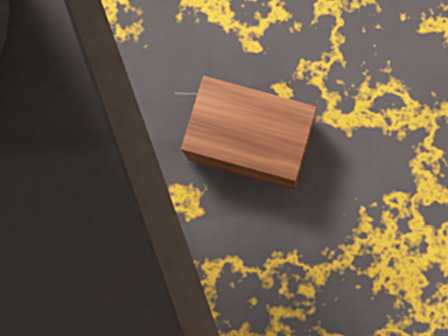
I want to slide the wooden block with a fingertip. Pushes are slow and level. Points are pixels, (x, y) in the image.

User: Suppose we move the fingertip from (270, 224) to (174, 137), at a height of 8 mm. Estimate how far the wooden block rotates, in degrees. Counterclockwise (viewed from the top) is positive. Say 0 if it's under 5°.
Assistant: -22
